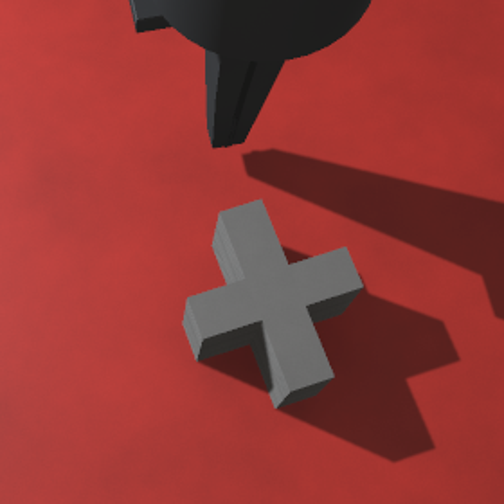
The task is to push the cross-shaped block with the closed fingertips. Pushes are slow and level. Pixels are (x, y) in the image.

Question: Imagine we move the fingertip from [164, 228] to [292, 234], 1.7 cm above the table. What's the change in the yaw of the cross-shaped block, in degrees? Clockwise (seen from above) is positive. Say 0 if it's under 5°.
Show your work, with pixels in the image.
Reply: In the image, it goes mostly right.
The center of mass is at [268, 306].
The push's line passes above the center of mass.
Pushing right, above the center of mass, turns it clockwise.
Answer: 46
